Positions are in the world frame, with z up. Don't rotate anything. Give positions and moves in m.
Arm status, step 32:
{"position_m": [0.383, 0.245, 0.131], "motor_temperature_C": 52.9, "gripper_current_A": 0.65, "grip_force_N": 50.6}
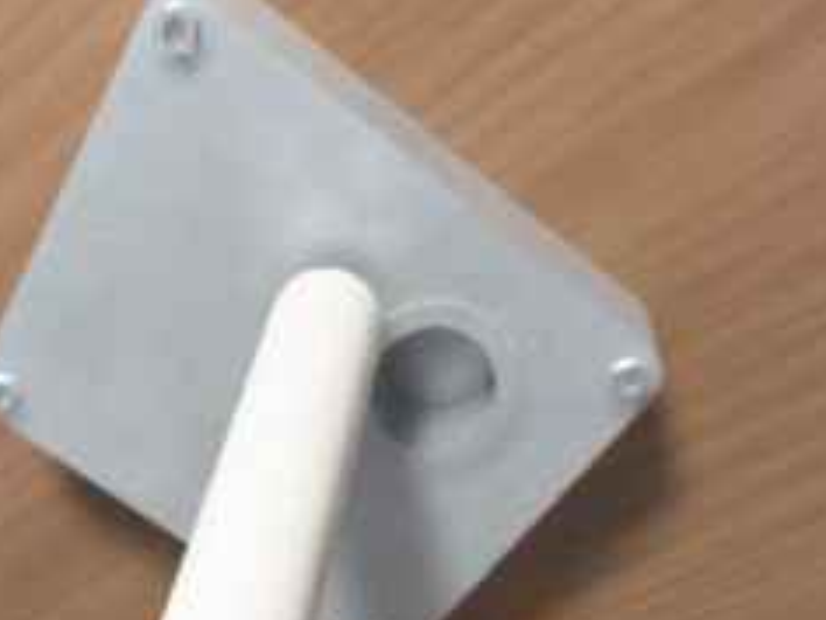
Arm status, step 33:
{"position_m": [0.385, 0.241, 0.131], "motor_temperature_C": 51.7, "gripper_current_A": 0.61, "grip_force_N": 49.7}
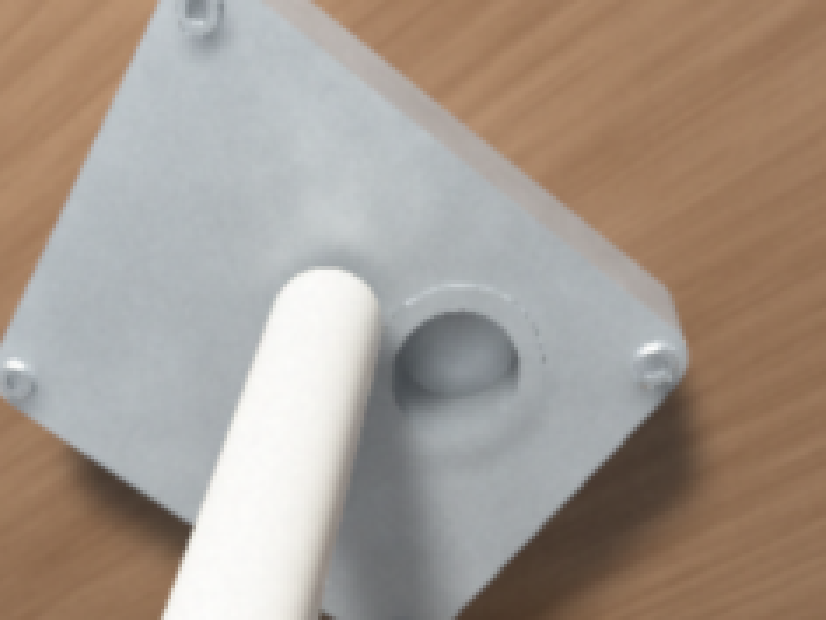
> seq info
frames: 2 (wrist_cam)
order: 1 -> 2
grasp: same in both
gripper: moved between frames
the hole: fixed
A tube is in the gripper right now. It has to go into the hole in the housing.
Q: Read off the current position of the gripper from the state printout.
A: [0.385, 0.241, 0.131]
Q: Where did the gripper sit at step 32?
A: [0.383, 0.245, 0.131]
